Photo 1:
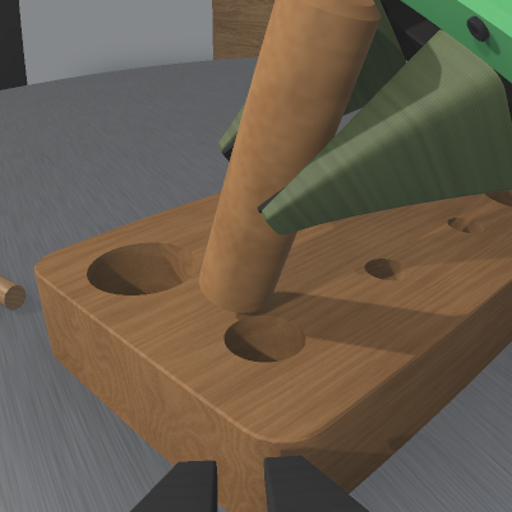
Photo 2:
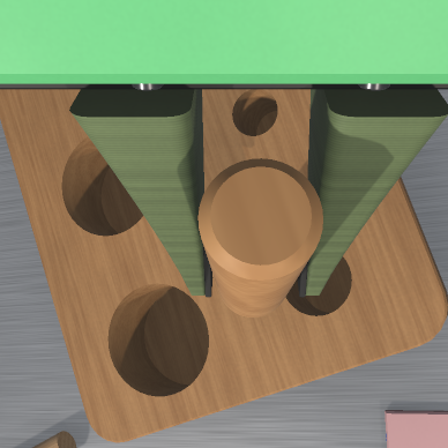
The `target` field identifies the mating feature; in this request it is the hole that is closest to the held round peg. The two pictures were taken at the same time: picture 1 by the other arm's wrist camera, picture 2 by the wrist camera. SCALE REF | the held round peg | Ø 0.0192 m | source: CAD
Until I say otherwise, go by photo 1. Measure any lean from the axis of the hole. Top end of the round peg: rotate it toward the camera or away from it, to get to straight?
Away
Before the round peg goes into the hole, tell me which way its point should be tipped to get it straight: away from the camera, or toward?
Toward
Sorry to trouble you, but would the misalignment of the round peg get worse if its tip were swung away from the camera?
Yes
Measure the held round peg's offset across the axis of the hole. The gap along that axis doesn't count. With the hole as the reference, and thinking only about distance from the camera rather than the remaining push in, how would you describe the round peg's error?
Further from the camera than the target
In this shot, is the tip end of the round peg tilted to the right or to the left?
It's tilted to the left.
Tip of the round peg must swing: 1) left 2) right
2
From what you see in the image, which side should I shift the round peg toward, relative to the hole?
The right
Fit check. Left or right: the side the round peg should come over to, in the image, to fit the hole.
Right
